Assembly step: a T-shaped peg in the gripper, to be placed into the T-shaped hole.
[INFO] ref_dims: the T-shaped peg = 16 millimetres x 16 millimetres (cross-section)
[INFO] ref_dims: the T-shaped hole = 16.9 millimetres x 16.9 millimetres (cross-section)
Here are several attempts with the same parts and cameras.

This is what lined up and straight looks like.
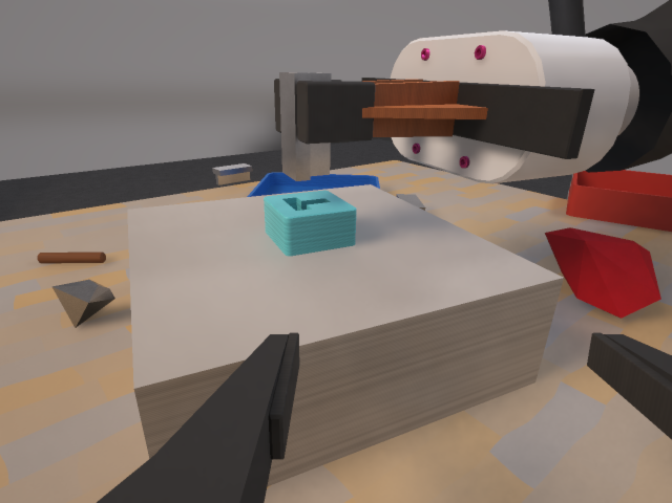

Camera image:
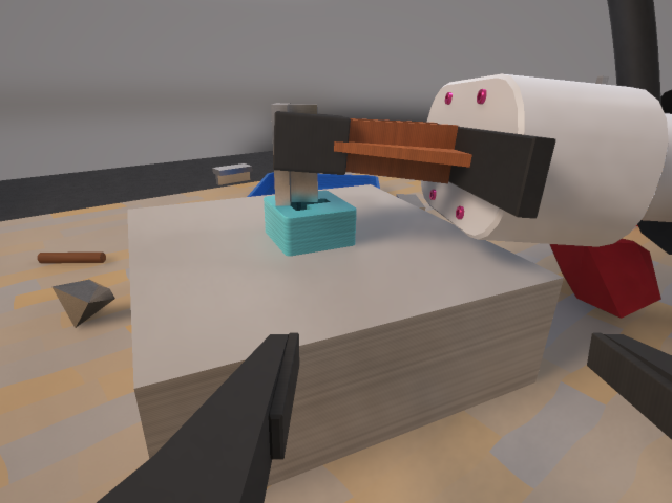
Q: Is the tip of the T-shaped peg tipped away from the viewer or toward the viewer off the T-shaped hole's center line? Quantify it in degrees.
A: 1.9 degrees toward

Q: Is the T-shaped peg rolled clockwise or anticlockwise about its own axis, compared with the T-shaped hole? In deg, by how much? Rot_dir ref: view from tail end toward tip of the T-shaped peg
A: 24.0 degrees clockwise
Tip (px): x=297, y=200
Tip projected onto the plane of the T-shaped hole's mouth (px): x=297, y=201
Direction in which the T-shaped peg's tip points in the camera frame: [-0.01, 0.93, 0.37]

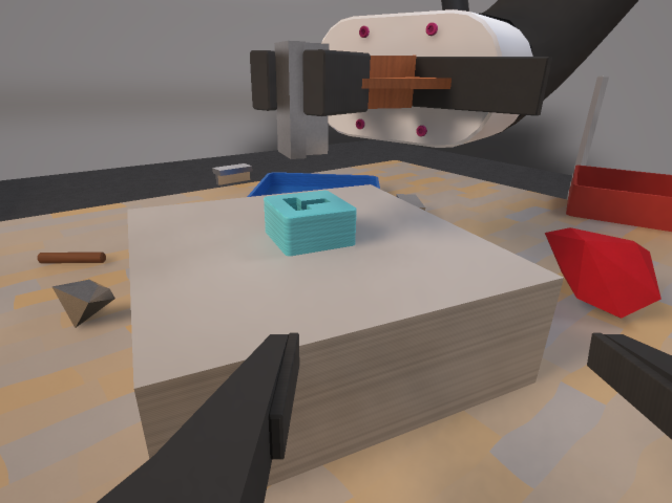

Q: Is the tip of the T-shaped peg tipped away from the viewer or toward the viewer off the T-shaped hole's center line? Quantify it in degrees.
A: 0.0 degrees

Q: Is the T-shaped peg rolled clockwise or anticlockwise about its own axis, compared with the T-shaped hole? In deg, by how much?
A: 1.8 degrees clockwise
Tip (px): x=305, y=153
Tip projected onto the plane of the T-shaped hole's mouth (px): x=305, y=206
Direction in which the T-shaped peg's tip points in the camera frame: [-0.02, 0.92, 0.40]

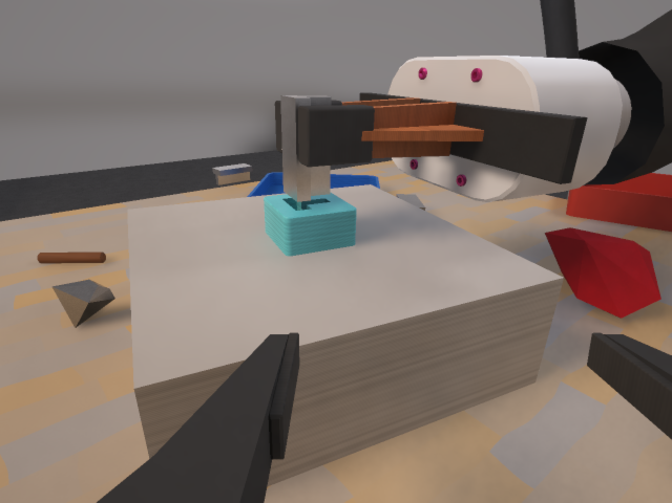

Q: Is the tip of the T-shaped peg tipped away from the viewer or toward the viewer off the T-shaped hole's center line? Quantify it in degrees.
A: 0.2 degrees toward

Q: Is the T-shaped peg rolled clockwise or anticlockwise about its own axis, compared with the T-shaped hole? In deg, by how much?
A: 0.0 degrees
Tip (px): x=309, y=194
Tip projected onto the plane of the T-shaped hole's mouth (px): x=309, y=202
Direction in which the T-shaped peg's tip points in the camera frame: [-0.02, 0.92, 0.40]

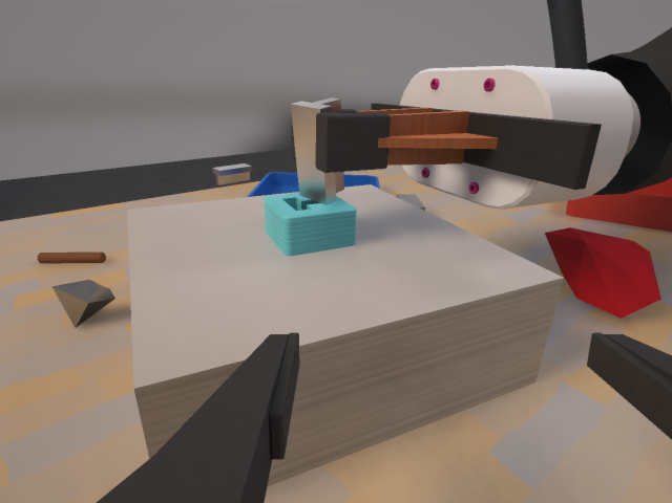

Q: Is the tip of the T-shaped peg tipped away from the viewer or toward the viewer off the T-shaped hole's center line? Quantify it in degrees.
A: 7.3 degrees away

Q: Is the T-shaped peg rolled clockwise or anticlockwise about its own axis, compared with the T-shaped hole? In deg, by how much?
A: 20.1 degrees anticlockwise
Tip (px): x=326, y=193
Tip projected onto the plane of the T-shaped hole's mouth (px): x=326, y=197
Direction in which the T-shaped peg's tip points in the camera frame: [0.05, 0.86, 0.52]

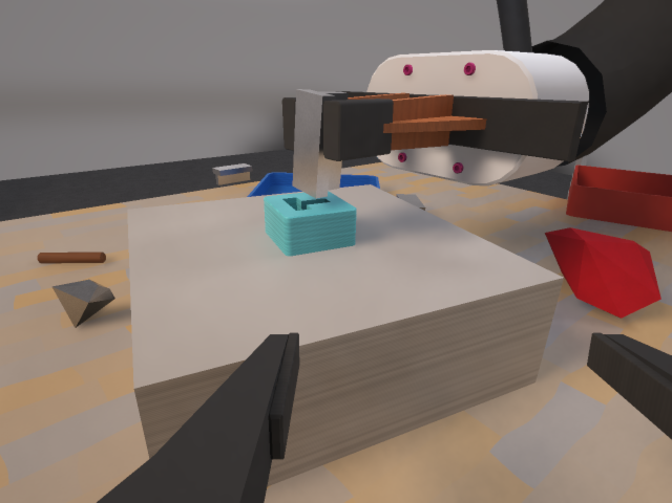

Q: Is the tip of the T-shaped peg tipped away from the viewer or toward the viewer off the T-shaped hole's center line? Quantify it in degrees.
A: 3.6 degrees away

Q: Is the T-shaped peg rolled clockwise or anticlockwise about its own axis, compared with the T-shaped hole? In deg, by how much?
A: 13.4 degrees anticlockwise
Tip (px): x=320, y=189
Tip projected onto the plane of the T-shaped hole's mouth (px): x=320, y=201
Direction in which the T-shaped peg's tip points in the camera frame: [-0.09, 0.89, 0.45]

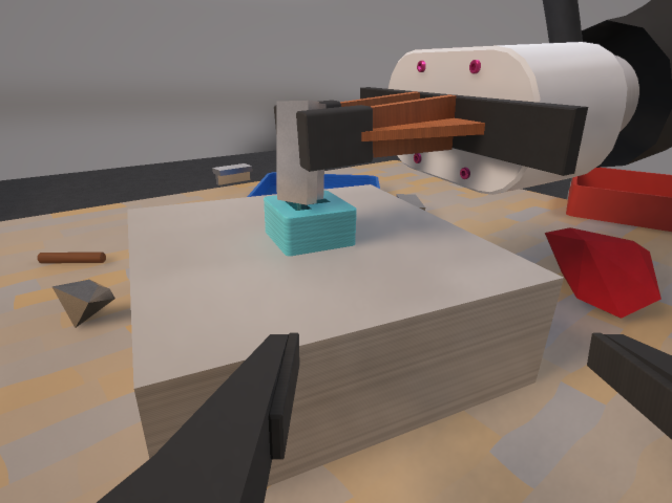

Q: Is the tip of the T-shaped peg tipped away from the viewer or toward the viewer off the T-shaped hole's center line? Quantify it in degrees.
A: 7.8 degrees toward

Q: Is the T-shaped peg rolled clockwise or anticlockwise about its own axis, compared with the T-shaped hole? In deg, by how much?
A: 25.5 degrees anticlockwise
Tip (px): x=305, y=200
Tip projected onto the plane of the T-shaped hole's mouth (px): x=305, y=203
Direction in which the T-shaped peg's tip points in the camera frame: [-0.03, 0.96, 0.27]

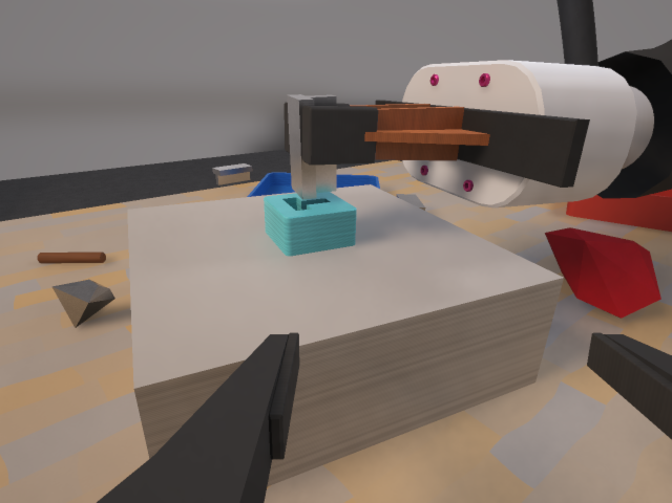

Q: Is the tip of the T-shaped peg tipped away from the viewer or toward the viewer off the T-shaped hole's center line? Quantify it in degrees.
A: 3.0 degrees away

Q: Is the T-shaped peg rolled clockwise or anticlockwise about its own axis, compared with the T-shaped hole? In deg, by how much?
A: 4.3 degrees clockwise
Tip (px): x=315, y=191
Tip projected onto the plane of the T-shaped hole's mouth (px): x=315, y=198
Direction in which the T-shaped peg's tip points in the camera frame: [0.00, 0.89, 0.45]
